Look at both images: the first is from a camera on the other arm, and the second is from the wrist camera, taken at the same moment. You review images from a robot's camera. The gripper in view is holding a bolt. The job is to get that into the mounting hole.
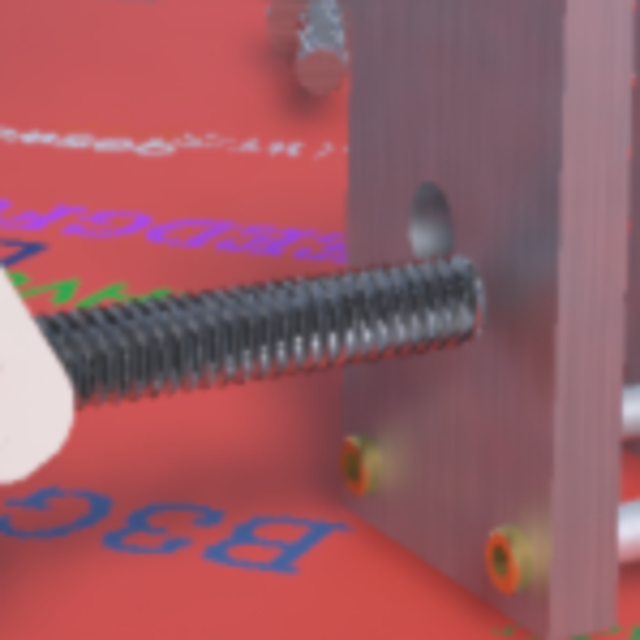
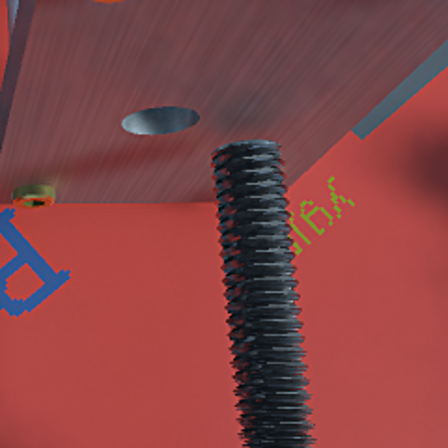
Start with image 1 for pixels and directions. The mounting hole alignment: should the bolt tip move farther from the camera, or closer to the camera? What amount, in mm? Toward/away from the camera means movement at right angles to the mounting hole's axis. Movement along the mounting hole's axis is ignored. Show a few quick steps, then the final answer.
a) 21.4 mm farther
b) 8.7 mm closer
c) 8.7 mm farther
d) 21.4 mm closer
Image 1: leading end at [464, 299], mounting hole at [431, 228]
Image 2: leading end at [246, 150], mounting hole at [160, 121]
Let g be the gap along the axis, d the offset away from image 1's camera, and s the offset downward in image 1
s ≈ 6.4 mm
In image 1 it looks -2.1 mm out along the axis: 0.89 g + 0.46 d - 0.01 s = -2.1
In image 2 it looks 9.0 mm across the axis (right is positive): -1.0 d + 0.05 s = 9.0
Solving: g = 2.2 mm, d = -8.7 mm
Answer: c

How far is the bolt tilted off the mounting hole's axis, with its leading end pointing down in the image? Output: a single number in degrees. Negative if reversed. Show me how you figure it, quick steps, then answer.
Leading end at [464, 299]
30 mm back along its center line: [127, 351]
If it were straight, that would be at [127, 351]
The difference has a component of 0.0 px down in the image
At about 12.97 px/mm, that's 0.0 / 12.97 = 0.0 mm
Its tail end leans asin(0.0 / 30) = 0° that way
Answer: 0

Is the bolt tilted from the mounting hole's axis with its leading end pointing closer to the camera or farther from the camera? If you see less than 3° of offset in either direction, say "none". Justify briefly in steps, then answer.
If it were straight, the bolt would be seen about 62° from end-on
It's seen about 62° from end-on
Its tail end leans 62 - 62 = 0°
Answer: none

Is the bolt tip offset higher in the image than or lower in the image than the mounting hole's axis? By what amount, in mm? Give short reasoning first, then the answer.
Leading end at [464, 299], mounting hole at [431, 228]
Gap along the axis ≈ 2.2 mm
Pushed straight in, it lands at [486, 295]
Its miss has a component of 74.2 px down in the image
Scale that way ≈ 11.65 px/mm
Offset = 74.2 / 11.65 = 6.4 mm
Answer: Lower, 6.4 mm
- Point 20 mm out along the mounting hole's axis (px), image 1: [220, 257]
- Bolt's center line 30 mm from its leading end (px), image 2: [275, 423]
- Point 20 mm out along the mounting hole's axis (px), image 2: [175, 301]
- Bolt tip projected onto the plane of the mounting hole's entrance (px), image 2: [244, 132]
